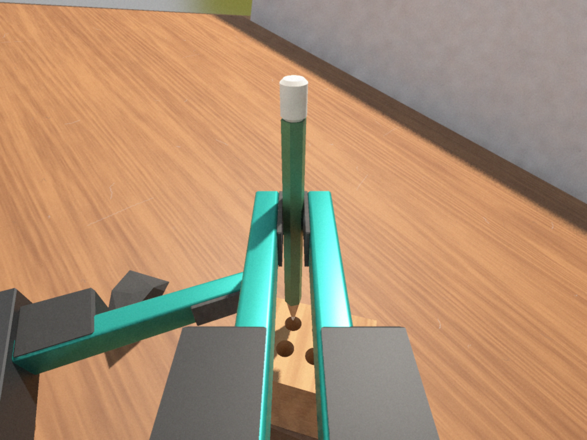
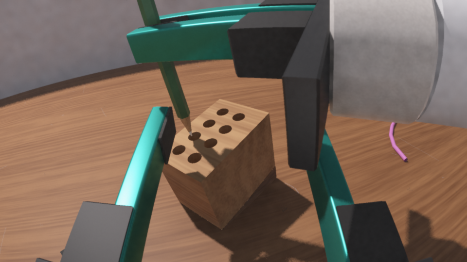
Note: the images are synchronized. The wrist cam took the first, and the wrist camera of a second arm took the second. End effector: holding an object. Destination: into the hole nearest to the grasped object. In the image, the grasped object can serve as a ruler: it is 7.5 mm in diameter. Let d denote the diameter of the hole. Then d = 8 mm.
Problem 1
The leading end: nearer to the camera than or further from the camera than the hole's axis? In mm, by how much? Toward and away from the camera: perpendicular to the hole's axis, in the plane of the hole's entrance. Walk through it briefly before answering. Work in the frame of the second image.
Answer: The second image: leading end at (191, 135), hole at (194, 136)
The first image: leading end at (293, 319), hole at (293, 323)
Let g be the gap along the axis, d the offset away from the second image's camera, and s the offset to the right in the second image
s ≈ -1.5 mm
In the second image it looks 0.9 mm out along the axis: 0.8 g + 0.6 d = 0.9
In the first image it looks 0.0 mm across the axis (right is positive): 0.74 d + 0.68 s = 0.0
Solving: g = 0.1 mm, d = 1.4 mm
Answer: Further, 1.4 mm
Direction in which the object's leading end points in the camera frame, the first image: [0.00, 0.78, 0.63]
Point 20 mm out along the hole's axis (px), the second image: (184, 108)
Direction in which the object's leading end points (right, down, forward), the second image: [0.18, 0.76, 0.62]
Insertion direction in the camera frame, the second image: [0.18, 0.76, 0.62]
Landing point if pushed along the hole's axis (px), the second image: (191, 135)
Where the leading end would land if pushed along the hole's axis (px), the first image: (293, 319)
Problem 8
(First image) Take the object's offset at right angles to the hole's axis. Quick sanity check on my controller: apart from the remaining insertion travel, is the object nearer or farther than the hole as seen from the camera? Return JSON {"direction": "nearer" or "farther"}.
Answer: {"direction": "farther"}
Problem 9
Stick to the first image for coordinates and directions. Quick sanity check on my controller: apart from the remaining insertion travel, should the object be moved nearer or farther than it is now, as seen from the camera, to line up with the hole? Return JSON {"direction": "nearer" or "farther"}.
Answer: {"direction": "nearer"}
